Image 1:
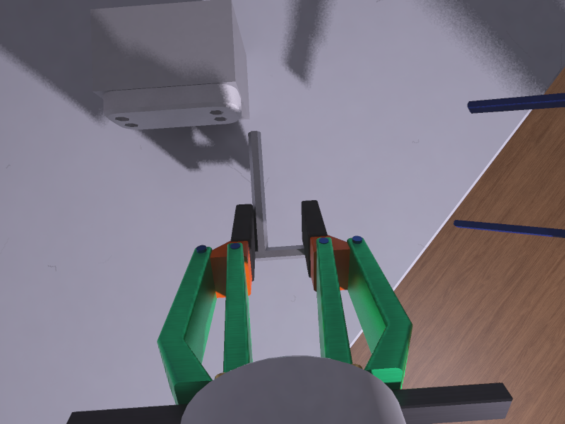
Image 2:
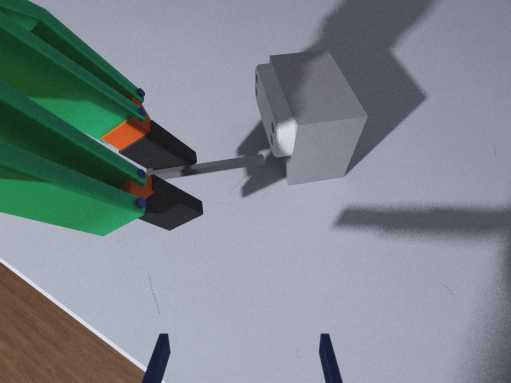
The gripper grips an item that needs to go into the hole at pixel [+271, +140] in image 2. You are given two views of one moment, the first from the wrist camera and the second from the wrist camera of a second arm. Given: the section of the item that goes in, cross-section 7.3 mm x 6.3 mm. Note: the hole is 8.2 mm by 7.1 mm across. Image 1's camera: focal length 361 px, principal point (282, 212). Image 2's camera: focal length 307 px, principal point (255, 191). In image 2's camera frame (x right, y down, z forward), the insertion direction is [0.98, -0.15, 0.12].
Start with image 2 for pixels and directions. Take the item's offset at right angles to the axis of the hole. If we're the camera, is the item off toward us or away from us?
toward us

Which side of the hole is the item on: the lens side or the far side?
the lens side

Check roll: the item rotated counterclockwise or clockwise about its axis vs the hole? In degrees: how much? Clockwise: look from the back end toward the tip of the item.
Can't tell exactly from this view: probably between 27.0° clockwise and 5.0° counterclockwise. A closer look or another angle would help.
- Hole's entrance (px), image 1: (220, 119)
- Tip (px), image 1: (254, 132)
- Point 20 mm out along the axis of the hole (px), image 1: (222, 152)
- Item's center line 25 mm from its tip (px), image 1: (257, 175)
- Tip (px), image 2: (263, 159)
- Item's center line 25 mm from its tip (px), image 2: (224, 165)
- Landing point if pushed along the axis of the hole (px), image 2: (279, 157)
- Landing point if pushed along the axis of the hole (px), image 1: (253, 114)
